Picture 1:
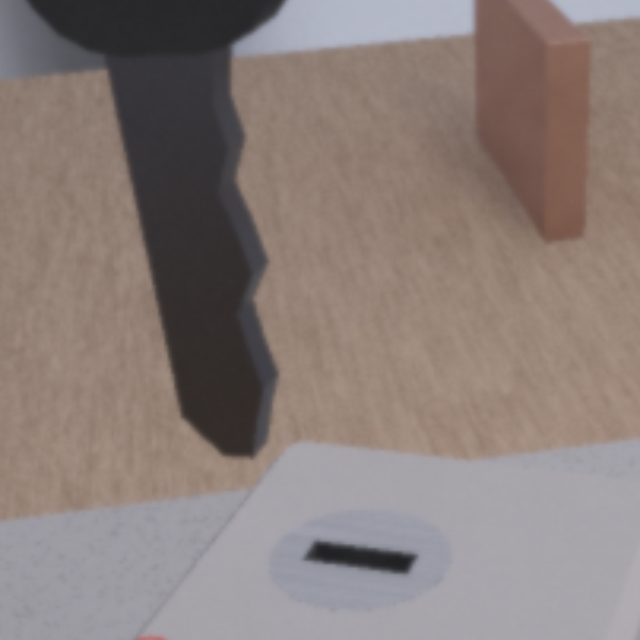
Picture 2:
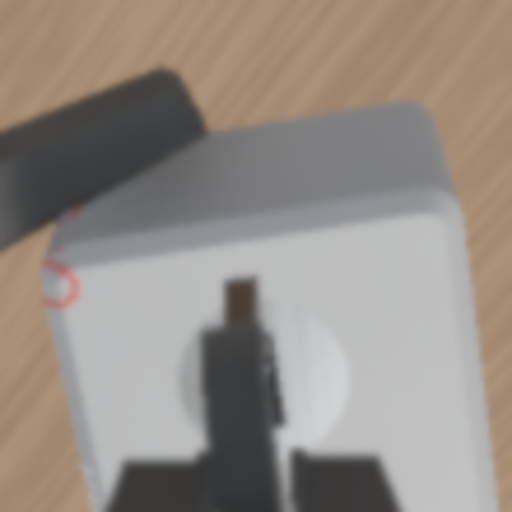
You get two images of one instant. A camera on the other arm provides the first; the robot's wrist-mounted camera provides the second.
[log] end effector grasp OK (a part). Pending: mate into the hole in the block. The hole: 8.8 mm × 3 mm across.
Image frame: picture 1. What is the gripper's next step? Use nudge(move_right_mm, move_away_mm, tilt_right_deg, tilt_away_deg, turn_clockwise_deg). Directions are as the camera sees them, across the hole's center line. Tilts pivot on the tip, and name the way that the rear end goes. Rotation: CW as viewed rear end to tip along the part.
nudge(7.9, -3.8, 2, -3, -2)
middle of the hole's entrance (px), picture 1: [360, 557]
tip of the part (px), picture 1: [245, 449]
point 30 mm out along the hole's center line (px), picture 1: [326, 165]
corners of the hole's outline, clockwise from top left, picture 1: [315, 540], [419, 554], [407, 575], [301, 560]
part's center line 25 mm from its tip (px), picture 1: [180, 101]
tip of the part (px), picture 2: [247, 318]
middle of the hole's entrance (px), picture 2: [262, 381]
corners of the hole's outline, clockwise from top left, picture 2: [236, 336], [271, 331], [288, 426], [253, 431]
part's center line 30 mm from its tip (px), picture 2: [250, 449]
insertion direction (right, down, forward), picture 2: [0.00, -0.47, 0.88]
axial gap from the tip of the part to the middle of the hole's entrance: 8.3 mm
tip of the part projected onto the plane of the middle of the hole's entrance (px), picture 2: [247, 284]
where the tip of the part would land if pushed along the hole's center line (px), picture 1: [258, 542]
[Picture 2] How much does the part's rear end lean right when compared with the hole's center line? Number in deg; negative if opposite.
+1
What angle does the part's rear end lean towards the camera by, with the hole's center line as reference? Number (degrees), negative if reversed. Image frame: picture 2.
+4
